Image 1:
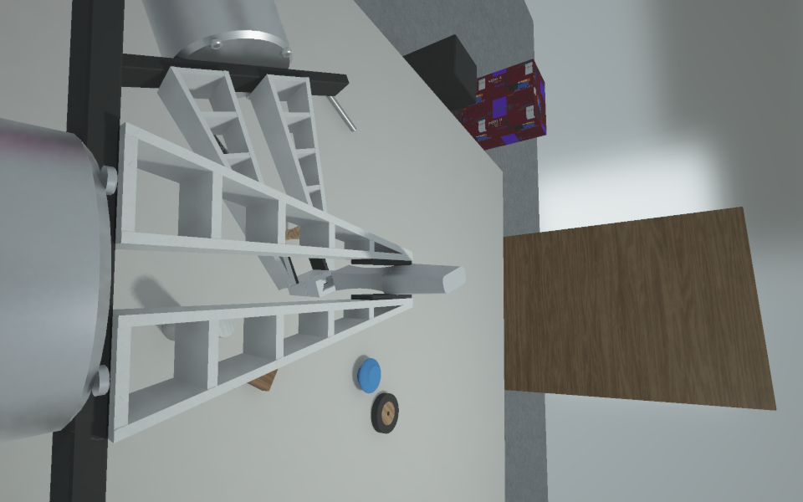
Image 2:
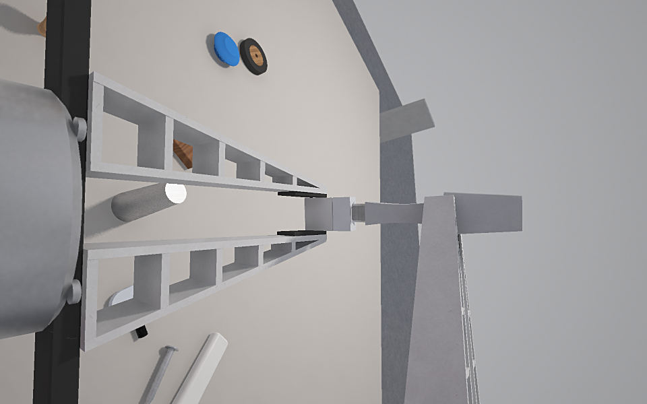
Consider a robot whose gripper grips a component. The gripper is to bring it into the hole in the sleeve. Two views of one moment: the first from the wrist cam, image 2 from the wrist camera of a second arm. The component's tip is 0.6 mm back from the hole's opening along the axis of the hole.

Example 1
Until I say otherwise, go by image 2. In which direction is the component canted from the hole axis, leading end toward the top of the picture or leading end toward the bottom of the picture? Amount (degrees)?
0.1° up
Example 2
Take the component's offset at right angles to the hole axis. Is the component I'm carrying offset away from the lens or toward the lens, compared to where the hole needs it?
It's offset toward the lens.
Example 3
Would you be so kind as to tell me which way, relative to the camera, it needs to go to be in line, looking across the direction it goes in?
Away from the camera
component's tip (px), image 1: (331, 277)
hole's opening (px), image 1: (331, 283)
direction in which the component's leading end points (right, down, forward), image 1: [-0.73, 0.02, 0.68]
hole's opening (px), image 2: (353, 213)
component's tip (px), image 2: (352, 213)
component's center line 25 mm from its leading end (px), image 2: (407, 213)
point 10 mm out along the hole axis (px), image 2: (373, 213)
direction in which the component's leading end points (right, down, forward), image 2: [-0.90, 0.01, 0.44]
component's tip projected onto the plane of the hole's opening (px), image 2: (350, 213)
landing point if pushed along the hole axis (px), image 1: (330, 277)
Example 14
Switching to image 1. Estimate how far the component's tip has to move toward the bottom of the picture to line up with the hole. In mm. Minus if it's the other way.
+2.7
